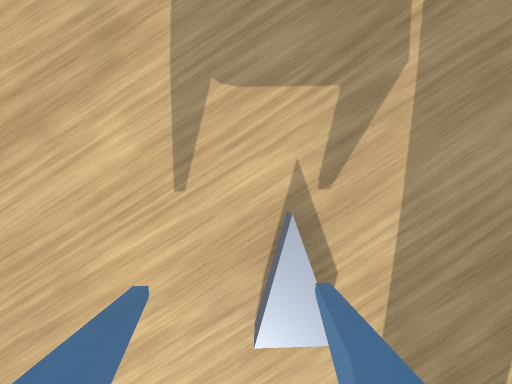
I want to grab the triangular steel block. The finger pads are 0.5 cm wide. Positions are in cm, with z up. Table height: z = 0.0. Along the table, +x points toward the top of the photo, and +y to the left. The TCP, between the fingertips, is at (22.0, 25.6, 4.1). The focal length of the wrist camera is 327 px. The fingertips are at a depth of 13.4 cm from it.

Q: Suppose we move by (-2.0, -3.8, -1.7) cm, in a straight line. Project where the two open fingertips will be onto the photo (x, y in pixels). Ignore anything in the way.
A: (243, 322) and (390, 320)

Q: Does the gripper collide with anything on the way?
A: No.

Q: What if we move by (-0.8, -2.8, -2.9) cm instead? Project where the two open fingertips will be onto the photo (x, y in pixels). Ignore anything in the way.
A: (224, 288) and (360, 286)

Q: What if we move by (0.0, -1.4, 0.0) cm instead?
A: (183, 290) and (349, 287)

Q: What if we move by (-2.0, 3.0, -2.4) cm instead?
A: (103, 315) and (244, 313)

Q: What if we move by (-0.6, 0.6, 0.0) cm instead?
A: (133, 305) and (300, 302)

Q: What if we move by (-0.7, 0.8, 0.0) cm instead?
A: (128, 308) and (295, 305)
